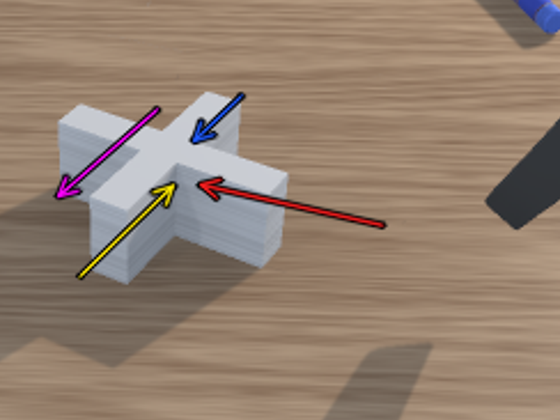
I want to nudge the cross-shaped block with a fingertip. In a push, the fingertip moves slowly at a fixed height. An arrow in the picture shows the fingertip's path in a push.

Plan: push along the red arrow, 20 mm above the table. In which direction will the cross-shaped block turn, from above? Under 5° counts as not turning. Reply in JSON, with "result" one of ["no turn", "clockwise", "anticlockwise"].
{"result": "no turn"}
